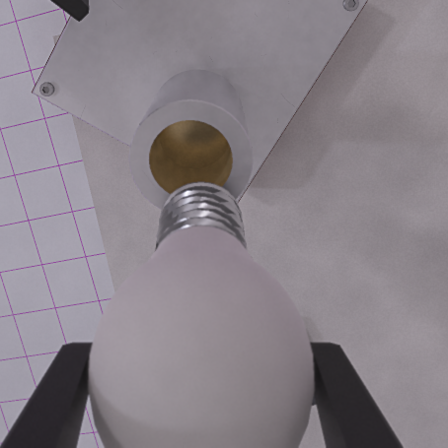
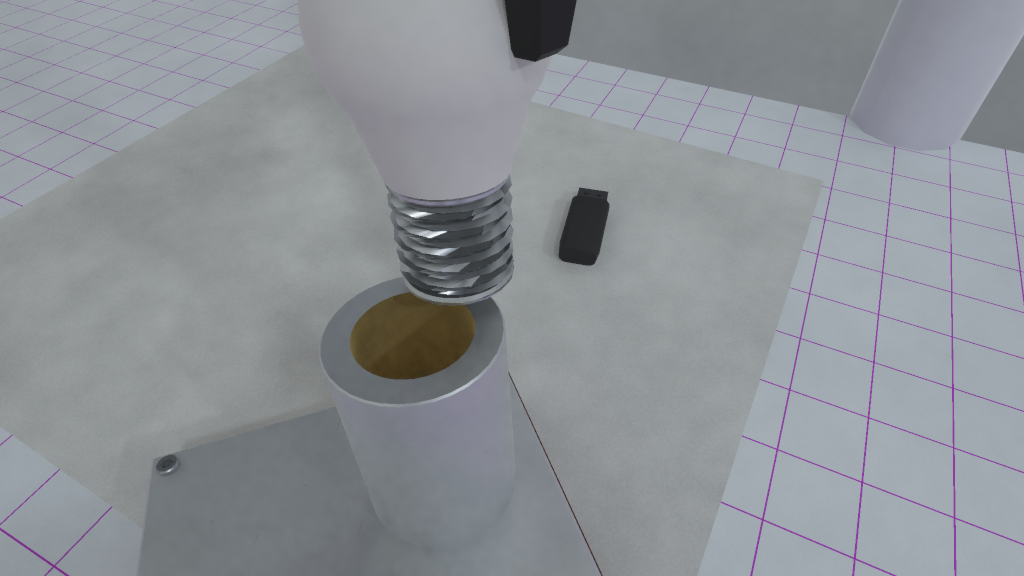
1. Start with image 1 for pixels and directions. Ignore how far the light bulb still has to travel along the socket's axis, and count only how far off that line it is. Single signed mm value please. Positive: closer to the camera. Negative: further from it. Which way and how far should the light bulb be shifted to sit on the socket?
17.2
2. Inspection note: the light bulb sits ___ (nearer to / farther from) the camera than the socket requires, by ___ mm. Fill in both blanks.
Farther from, 17.2 mm
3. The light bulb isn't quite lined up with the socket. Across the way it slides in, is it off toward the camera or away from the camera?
away
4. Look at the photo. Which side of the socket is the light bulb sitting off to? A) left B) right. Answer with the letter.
B
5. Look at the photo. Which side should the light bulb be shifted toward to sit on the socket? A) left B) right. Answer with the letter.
A
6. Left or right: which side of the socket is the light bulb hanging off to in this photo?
right
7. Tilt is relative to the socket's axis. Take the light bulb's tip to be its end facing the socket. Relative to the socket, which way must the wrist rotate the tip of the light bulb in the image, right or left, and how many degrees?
Right, 2 degrees
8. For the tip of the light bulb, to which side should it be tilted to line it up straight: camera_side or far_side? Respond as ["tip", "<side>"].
["tip", "far_side"]
